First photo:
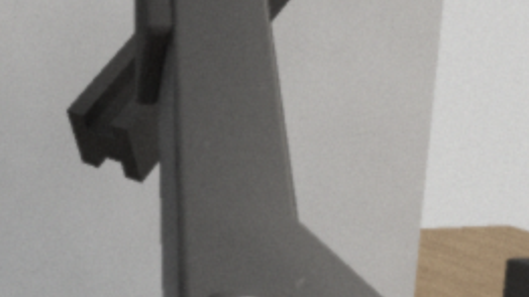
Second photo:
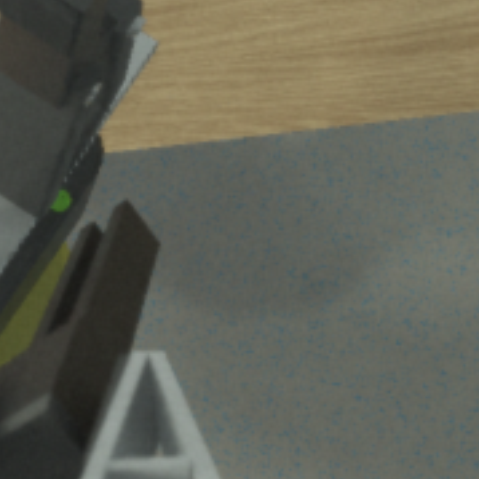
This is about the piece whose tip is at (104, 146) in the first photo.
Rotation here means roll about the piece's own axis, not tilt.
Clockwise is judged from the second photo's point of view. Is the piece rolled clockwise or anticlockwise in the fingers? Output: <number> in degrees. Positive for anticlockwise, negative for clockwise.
+29
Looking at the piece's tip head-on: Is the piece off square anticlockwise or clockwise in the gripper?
Clockwise
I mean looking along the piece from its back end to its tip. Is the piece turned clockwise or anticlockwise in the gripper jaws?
Anticlockwise
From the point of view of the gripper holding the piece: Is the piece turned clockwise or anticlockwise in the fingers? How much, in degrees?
29° anticlockwise
